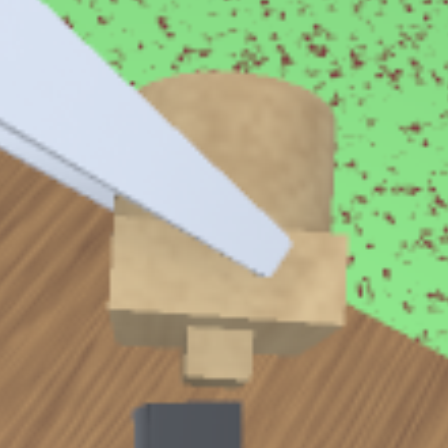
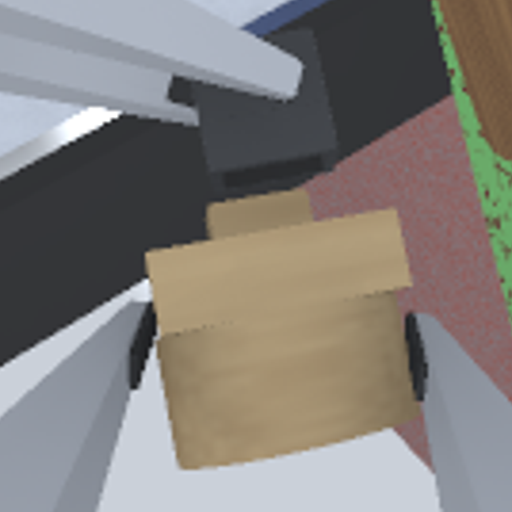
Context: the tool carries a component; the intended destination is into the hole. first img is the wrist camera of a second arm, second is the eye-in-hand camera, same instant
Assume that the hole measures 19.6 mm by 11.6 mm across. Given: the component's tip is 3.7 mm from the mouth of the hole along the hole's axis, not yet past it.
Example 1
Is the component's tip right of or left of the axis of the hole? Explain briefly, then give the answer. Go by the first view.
Tip at (213, 383), hole at (184, 405)
Gap along the axis ≈ 3.7 mm
Pushed straight in, it lands at (214, 403)
Its miss has a component of 30.1 px right
Scale that way ≈ 5.64 px/mm
Offset = 30.1 / 5.64 = 5.3 mm
Answer: right
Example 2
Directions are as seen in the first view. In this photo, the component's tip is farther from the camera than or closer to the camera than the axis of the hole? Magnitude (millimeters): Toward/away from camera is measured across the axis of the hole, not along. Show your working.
The first view: tip at (213, 383), hole at (184, 405)
The second view: tip at (254, 200), hole at (274, 172)
Let g be the gap along the axis, d the offset away from the first view's camera, and s the offset to the right in the first view
s ≈ 5.3 mm
In the first view it looks 3.9 mm out along the axis: 1.0 g - 0.05 d = 3.9
In the second view it looks -5.0 mm across the axis (right is positive): 0.97 d - 0.23 s = -5.0
Solving: g = 3.7 mm, d = -3.9 mm
Answer: closer, 3.9 mm
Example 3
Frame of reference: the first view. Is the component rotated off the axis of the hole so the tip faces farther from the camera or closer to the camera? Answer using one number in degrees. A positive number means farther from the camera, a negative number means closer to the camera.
-1
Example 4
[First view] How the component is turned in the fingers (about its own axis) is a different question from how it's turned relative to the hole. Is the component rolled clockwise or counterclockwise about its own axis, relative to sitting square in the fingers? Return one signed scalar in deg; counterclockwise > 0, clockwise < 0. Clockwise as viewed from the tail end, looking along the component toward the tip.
-8
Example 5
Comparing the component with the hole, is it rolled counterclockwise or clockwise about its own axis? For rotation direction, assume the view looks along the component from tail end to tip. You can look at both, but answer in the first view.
clockwise
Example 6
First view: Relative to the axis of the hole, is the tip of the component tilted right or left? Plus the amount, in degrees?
left, 5°
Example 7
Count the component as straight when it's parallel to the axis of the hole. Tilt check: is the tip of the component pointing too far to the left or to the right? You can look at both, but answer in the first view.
left
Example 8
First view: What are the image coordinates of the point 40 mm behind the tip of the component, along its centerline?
(226, 159)
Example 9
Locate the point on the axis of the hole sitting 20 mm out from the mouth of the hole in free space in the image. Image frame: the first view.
(181, 295)
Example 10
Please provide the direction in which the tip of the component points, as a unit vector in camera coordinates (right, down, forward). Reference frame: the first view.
[-0.05, 1.00, -0.06]
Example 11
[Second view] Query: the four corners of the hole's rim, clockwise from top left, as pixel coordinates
(221, 173), (326, 153), (323, 170), (225, 189)
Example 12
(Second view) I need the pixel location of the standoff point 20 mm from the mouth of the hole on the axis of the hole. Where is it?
(295, 273)
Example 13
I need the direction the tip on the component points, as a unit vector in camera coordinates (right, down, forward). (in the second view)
[-0.20, -0.98, 0.08]
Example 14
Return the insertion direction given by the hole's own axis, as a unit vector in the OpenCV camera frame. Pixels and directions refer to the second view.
[-0.21, -0.96, 0.17]
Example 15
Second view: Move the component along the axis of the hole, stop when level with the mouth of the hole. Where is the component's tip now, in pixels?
(250, 182)
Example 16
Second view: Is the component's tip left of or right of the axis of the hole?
left
